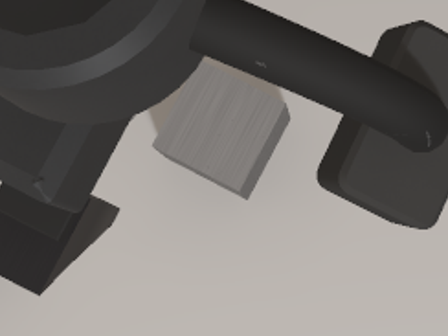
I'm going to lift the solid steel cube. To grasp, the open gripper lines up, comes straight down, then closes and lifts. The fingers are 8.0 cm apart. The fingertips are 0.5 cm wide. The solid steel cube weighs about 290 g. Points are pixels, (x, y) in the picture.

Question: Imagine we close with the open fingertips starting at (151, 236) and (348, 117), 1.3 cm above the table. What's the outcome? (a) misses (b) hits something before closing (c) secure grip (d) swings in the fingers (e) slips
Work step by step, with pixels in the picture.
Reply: Way in: clear.
The fingers overlap it by 2.0 cm from their tips.
They meet a corner or a slope.
That's too steep for friction to hold.
Answer: e
